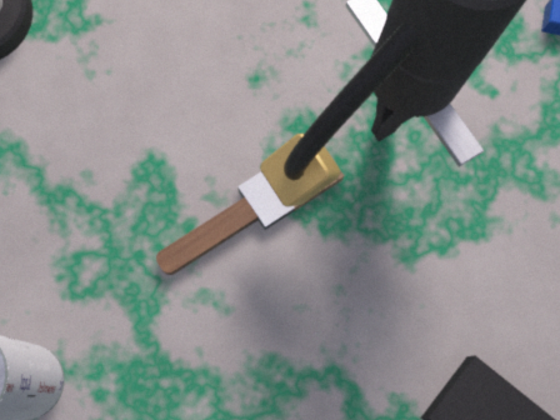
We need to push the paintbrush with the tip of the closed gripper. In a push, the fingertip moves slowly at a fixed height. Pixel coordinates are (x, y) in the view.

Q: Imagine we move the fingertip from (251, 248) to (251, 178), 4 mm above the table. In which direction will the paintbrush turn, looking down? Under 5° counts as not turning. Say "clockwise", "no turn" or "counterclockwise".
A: clockwise
